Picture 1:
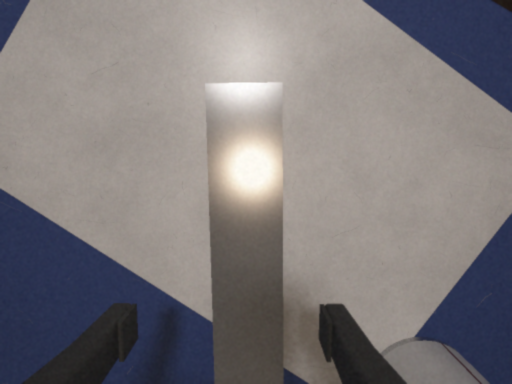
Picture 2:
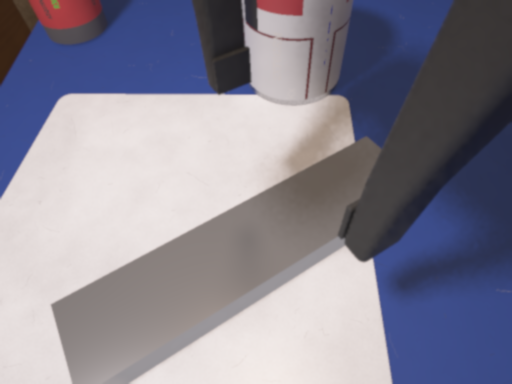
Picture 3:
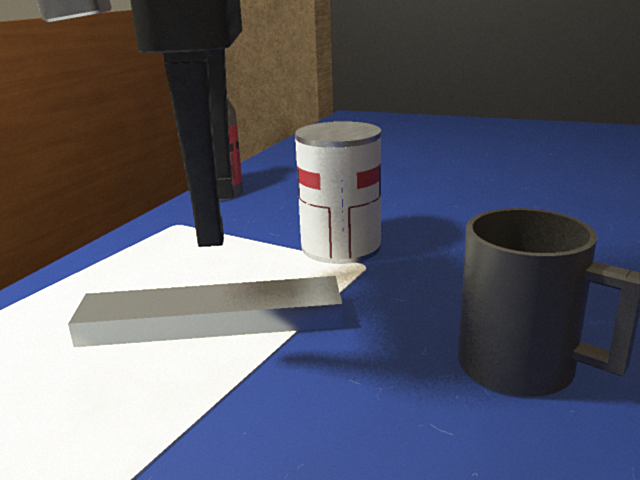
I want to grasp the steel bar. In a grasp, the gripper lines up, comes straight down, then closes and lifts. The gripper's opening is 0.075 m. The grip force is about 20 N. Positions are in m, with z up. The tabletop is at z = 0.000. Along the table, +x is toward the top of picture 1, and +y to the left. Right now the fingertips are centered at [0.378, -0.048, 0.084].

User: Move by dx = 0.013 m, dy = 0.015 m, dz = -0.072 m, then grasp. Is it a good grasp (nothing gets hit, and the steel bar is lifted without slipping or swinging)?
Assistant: No

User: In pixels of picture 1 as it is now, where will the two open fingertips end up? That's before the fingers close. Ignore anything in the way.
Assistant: [152, 242] and [272, 243]

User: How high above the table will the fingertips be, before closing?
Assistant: 0.012 m

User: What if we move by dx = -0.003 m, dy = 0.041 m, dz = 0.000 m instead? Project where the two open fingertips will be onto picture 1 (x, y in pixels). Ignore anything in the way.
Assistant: [39, 328] and [220, 328]

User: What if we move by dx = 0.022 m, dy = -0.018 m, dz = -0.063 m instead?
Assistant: [203, 231] and [328, 231]

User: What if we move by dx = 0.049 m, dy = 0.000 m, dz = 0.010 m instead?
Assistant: [122, 208] and [327, 209]

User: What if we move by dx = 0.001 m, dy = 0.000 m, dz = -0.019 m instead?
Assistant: [151, 298] and [310, 299]

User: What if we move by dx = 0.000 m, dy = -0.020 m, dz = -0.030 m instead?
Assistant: [198, 290] and [346, 290]

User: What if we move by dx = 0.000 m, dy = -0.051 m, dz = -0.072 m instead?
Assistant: [258, 262] and [376, 262]
